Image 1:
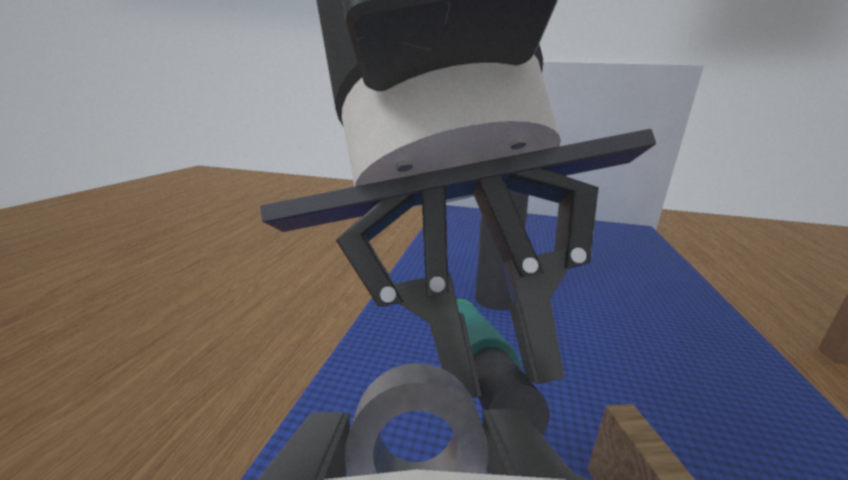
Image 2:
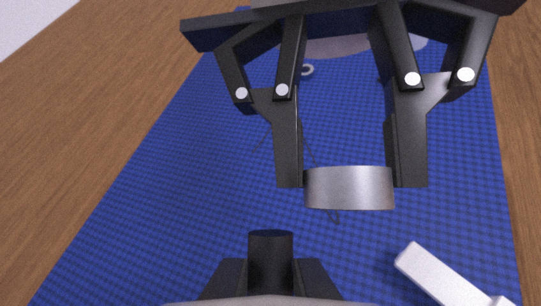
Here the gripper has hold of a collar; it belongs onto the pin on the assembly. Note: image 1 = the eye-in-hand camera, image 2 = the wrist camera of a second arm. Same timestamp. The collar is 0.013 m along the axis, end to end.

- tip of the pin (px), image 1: (518, 415)
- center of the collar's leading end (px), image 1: (416, 424)
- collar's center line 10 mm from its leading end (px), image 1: (416, 446)
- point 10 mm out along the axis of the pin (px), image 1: (530, 434)
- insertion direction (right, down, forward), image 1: [-0.02, 0.01, 1.00]
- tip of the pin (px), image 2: (270, 232)
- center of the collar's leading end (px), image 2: (346, 207)
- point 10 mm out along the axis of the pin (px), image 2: (270, 205)
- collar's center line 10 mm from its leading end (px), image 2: (345, 178)
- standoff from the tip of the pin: 9.7 mm
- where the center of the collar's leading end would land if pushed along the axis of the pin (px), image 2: (348, 236)
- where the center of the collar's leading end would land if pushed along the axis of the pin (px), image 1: (416, 406)
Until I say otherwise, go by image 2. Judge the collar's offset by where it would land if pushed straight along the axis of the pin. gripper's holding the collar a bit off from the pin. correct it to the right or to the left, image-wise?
to the left
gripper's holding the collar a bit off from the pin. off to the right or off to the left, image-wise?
to the right
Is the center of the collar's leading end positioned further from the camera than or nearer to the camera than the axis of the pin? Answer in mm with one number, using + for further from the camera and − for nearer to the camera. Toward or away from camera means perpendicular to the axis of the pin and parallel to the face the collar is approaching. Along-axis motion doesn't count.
-4.0
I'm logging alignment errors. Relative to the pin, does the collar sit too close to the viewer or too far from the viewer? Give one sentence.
It sits too close to the viewer.
